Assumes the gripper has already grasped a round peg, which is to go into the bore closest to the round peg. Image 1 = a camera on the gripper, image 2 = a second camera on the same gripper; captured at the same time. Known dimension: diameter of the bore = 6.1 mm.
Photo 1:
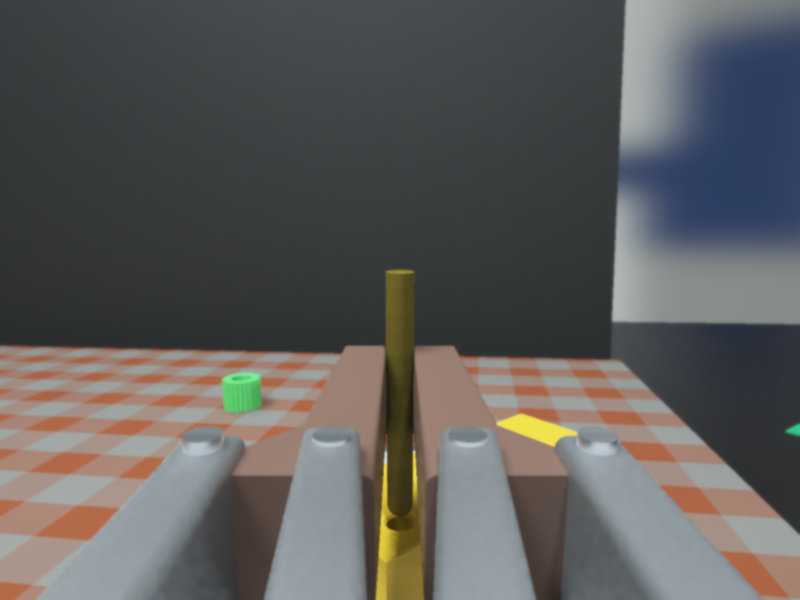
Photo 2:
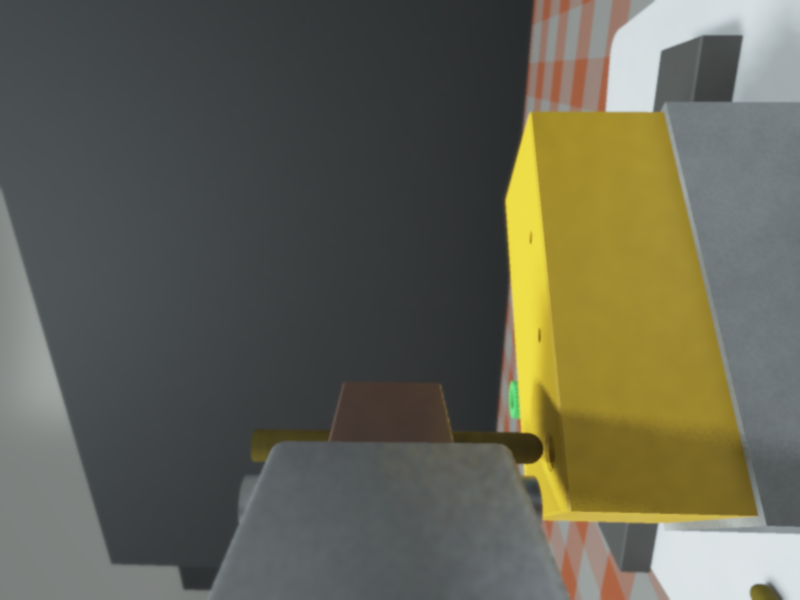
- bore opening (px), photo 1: (399, 521)
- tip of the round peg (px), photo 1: (400, 514)
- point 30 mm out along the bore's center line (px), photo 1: (398, 388)
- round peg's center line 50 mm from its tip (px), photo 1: (400, 288)
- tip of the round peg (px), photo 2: (542, 448)
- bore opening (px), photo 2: (549, 451)
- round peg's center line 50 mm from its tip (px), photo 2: (273, 445)
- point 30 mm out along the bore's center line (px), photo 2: (387, 448)
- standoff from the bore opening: 1.1 mm
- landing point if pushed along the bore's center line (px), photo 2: (548, 448)
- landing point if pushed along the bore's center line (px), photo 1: (400, 518)

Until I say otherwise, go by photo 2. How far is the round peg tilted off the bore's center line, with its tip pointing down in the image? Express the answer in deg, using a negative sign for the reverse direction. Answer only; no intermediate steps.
-1

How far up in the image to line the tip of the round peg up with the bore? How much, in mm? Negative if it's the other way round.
-0.6

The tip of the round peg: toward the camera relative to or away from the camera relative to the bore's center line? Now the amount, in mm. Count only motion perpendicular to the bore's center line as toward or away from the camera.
away, 1.0 mm

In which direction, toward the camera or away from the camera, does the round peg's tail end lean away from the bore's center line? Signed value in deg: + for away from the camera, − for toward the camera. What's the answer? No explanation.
-3

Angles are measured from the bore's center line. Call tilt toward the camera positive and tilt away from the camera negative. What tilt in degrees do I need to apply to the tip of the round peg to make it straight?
+3°

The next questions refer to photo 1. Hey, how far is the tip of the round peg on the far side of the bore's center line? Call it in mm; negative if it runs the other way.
1.2

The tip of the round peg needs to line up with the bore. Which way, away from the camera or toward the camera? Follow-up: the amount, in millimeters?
toward, 1.2 mm
